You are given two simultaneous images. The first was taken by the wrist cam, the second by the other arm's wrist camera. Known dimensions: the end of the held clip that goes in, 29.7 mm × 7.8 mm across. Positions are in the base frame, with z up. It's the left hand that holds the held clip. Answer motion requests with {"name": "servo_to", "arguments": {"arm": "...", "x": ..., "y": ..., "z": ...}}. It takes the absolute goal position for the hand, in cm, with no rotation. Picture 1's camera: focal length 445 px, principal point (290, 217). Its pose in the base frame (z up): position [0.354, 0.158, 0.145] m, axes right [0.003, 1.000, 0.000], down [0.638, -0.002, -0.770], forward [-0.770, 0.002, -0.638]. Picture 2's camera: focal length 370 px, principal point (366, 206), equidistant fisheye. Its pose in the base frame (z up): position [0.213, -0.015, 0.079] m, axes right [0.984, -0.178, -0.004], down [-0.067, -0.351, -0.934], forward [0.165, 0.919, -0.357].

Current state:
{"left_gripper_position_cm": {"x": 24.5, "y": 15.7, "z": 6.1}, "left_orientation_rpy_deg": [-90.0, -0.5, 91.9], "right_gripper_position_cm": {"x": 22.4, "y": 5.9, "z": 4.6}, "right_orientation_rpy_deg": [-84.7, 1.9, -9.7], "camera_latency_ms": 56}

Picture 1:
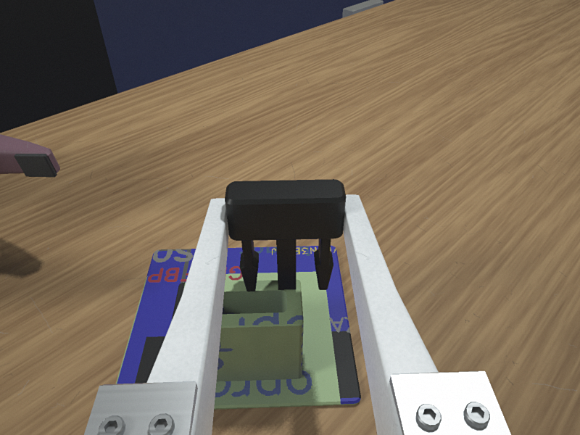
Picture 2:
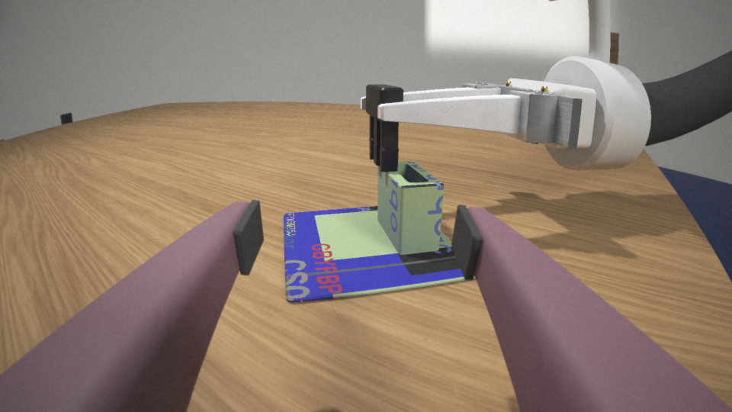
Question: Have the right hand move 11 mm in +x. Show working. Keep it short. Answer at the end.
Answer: Now at {"x": 22.4, "y": 5.9, "z": 4.6}
Move by {"x": 1.1, "y": 0.0, "z": 0.0}
x: 22.4 + 1.1 = 23.5
y: 5.9 + 0.0 = 5.9
z: 4.6 + 0.0 = 4.6
Final answer: {"name": "servo_to", "arguments": {"arm": "right", "x": 23.5, "y": 5.9, "z": 4.6}}
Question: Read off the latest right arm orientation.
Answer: [-84.7, 1.9, -9.7]
